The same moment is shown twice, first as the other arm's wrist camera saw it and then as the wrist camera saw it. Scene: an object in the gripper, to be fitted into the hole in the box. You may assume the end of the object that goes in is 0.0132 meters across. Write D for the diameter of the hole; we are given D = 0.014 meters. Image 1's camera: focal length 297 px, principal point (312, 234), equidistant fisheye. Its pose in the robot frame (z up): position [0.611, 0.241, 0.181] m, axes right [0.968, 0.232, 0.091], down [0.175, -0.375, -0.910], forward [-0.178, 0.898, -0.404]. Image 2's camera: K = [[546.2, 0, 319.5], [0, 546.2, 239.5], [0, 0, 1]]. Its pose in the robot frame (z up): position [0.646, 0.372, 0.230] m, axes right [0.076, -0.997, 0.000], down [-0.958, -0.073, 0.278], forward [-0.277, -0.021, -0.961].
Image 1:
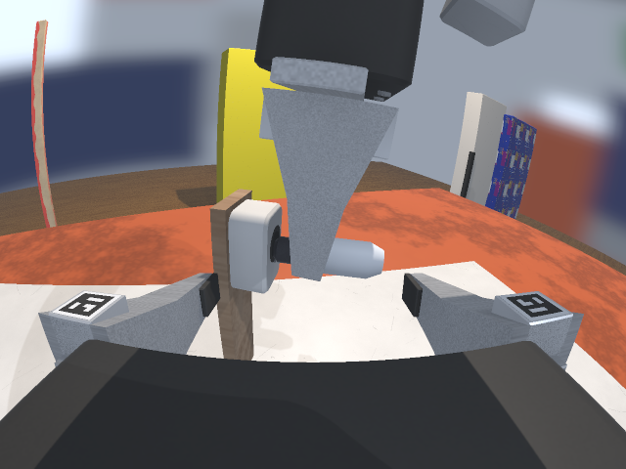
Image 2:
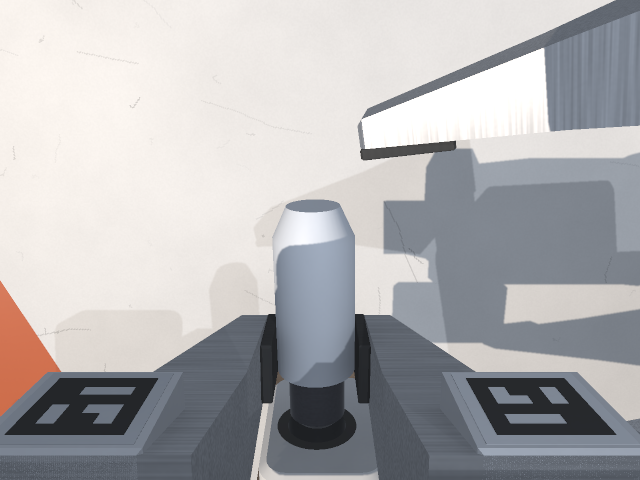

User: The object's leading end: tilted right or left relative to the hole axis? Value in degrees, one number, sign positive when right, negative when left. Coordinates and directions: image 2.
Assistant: 1
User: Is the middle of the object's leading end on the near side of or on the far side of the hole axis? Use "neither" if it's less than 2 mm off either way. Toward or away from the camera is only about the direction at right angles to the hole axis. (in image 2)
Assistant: Far side
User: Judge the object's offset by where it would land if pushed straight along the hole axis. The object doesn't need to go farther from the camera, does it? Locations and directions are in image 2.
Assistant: No, it doesn't.
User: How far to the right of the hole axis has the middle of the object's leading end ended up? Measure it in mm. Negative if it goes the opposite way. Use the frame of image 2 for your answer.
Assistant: 0
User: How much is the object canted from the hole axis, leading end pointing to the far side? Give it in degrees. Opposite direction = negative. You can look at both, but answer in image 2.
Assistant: 1
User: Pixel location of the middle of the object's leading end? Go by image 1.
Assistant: (275, 248)
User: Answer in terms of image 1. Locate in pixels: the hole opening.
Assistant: (275, 243)
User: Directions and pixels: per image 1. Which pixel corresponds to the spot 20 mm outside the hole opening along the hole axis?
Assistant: (314, 249)
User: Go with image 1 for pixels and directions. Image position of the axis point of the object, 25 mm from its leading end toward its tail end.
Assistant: (325, 255)
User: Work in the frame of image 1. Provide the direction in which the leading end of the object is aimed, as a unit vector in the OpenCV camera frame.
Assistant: [-0.99, -0.12, 0.10]
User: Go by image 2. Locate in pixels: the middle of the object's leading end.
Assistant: (317, 416)
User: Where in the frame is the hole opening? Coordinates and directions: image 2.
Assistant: (316, 424)
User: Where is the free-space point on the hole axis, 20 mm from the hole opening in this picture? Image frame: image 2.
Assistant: (316, 349)
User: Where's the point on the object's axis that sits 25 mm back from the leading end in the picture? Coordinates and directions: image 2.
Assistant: (315, 324)
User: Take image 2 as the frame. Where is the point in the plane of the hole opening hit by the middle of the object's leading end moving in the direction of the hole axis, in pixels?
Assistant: (317, 417)
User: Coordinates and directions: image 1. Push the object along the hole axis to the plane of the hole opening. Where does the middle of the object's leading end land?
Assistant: (275, 248)
